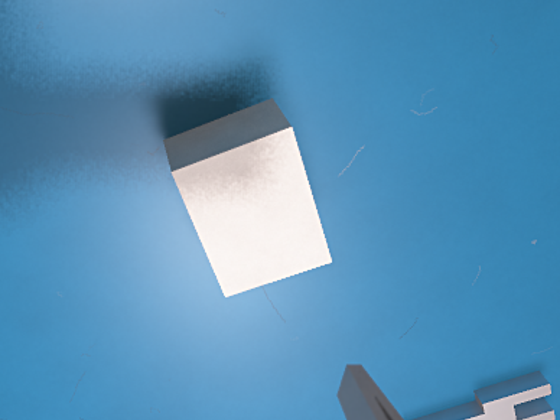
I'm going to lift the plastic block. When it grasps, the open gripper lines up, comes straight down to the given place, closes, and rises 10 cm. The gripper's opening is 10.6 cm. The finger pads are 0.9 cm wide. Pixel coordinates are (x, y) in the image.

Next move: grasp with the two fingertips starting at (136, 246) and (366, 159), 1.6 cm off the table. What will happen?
It's held firmly, and lifts cleanly.
